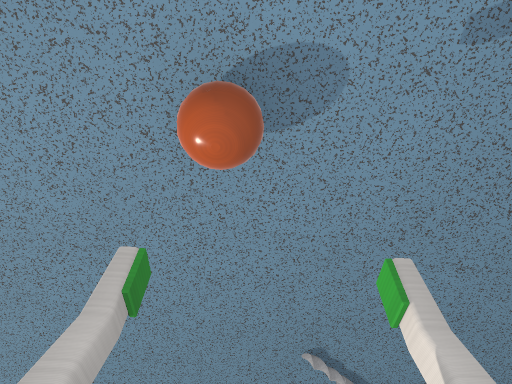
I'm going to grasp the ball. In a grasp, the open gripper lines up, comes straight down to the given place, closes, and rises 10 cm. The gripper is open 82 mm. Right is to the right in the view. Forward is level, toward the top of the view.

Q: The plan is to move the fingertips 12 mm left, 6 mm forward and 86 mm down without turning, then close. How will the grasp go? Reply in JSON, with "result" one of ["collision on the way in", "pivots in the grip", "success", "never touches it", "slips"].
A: {"result": "success"}
